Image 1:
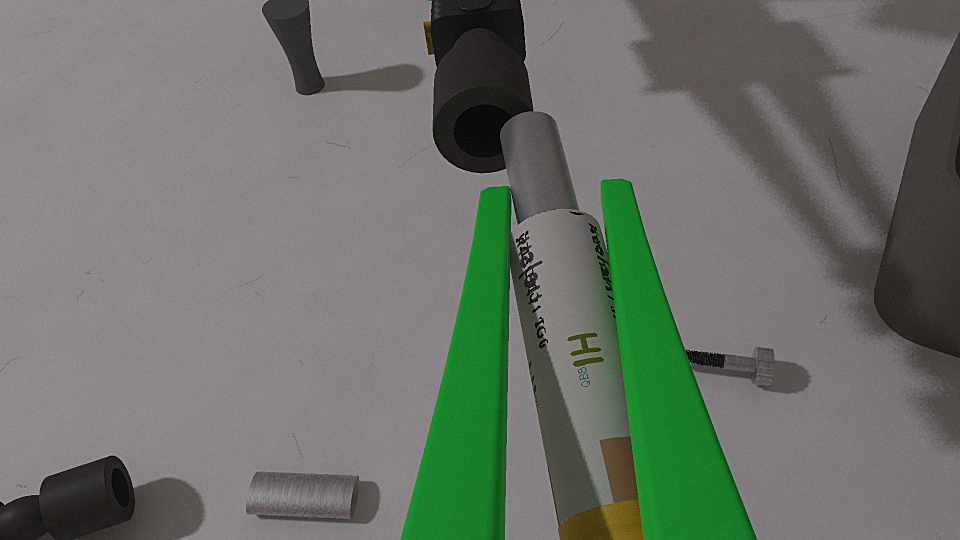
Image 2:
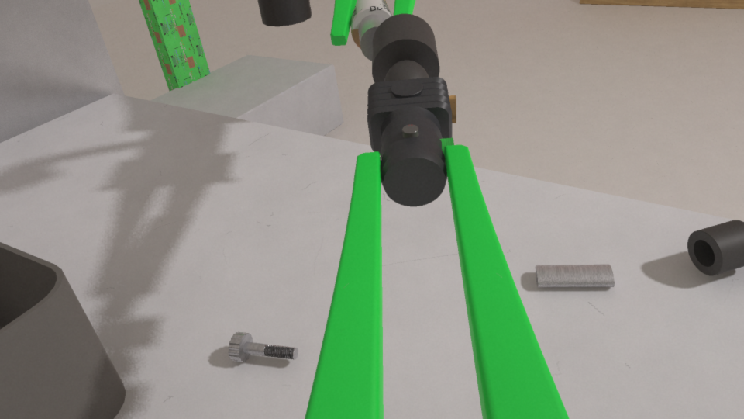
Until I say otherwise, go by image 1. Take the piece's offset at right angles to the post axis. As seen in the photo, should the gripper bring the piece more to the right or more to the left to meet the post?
It should bring it more to the right.
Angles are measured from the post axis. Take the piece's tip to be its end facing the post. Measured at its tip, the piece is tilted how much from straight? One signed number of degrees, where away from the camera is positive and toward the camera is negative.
-13°
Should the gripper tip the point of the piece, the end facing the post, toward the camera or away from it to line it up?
Away from it
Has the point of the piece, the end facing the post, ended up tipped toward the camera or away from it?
Toward the camera
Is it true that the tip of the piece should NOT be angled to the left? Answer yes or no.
yes
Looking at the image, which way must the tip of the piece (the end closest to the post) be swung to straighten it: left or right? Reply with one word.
right
